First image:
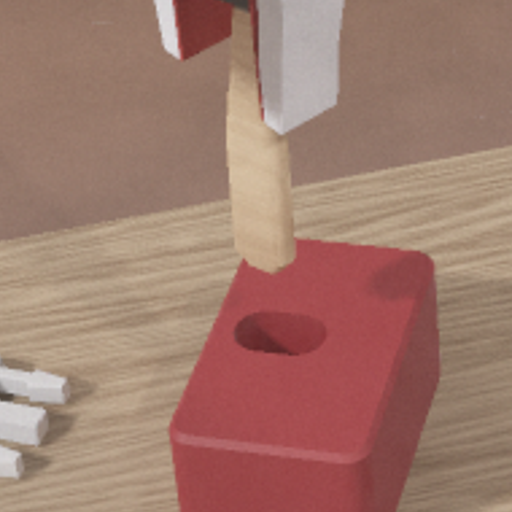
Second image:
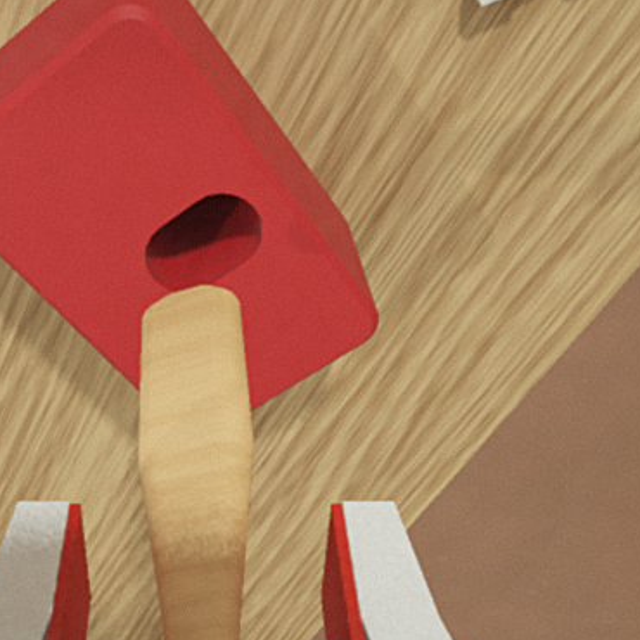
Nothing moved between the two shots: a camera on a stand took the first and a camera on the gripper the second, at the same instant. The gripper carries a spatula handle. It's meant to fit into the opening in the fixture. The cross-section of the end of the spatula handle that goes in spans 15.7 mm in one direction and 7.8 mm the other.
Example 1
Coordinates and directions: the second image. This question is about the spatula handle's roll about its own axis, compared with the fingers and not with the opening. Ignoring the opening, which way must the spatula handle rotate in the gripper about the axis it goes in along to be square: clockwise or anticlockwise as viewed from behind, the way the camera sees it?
clockwise
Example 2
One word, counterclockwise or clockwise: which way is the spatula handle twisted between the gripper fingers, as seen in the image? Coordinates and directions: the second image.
counterclockwise
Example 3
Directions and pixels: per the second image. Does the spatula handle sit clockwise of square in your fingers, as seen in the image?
No
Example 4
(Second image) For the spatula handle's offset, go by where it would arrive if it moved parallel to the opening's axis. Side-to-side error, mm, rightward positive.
-3.0 mm
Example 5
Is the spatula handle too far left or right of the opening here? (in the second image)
left
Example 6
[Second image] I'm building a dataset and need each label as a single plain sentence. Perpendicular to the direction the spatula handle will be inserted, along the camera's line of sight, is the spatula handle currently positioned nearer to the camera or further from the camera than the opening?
It is positioned nearer to the camera.
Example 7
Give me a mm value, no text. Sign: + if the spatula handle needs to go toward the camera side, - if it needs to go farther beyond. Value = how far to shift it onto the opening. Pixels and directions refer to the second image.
-4.5
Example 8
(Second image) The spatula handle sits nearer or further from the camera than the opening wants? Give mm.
Nearer, 4.5 mm.
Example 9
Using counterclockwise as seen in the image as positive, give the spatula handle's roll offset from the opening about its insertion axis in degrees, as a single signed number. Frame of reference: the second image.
-20
